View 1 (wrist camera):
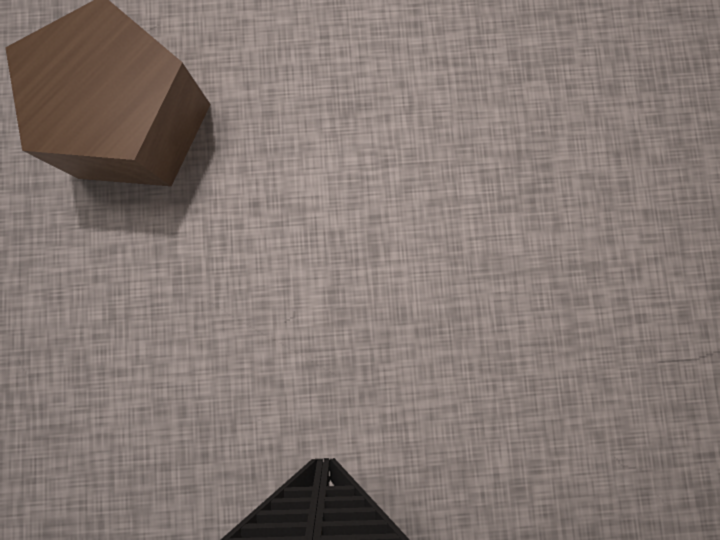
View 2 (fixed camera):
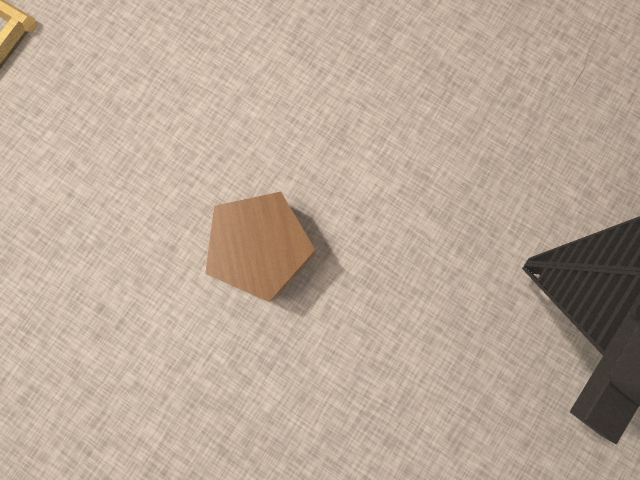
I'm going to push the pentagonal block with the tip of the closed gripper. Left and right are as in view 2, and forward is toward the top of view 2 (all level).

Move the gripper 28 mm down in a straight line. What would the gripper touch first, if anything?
The table
